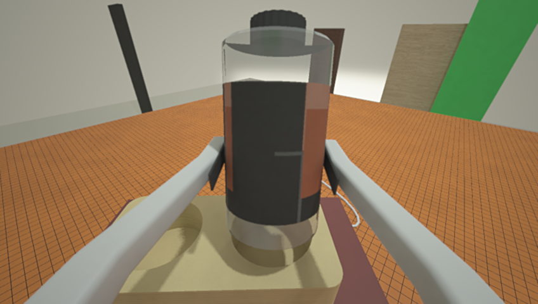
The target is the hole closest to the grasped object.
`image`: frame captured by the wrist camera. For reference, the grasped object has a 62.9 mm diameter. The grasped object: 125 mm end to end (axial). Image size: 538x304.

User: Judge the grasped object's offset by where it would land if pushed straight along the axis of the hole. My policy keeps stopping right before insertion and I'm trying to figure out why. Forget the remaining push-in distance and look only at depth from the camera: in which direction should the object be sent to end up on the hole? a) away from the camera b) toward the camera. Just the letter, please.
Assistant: a
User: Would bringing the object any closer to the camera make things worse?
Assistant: Yes
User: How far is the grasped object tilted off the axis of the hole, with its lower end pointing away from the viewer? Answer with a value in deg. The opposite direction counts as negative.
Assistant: -17
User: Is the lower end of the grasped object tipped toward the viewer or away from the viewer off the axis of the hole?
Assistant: toward
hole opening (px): (271, 227)
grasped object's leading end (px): (271, 221)
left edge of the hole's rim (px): (231, 225)
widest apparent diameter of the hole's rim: 82 px
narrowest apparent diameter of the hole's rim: 68 px
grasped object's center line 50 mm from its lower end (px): (274, 152)
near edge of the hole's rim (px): (270, 267)
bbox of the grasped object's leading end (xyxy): [229, 201, 314, 250]
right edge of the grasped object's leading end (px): (313, 222)
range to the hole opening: 17.1 cm
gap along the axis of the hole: 18.4 mm
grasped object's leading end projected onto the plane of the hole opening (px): (271, 237)
